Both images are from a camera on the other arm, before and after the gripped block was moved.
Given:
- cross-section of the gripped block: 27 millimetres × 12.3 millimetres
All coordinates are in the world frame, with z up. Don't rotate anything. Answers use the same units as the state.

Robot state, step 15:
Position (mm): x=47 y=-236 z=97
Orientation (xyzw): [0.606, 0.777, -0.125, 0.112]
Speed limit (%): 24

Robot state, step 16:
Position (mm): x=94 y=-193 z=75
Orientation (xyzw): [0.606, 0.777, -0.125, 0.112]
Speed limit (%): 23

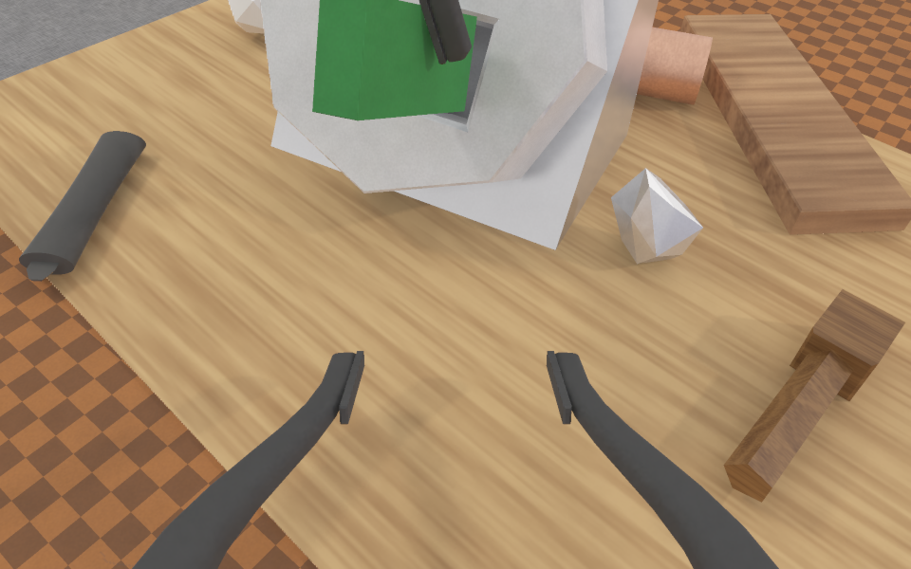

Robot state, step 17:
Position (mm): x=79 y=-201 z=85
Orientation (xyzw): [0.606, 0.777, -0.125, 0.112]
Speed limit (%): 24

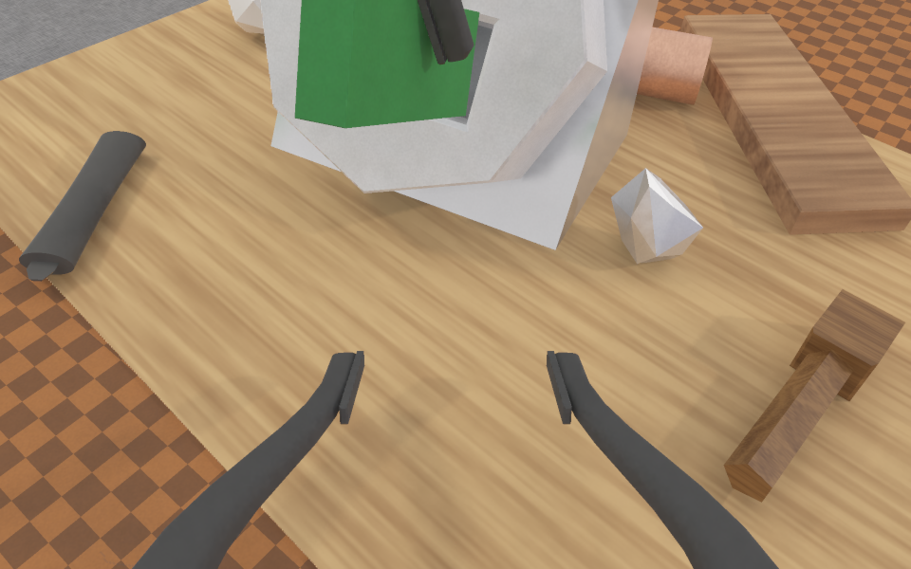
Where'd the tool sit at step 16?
x=94 y=-193 z=75
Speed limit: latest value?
24%
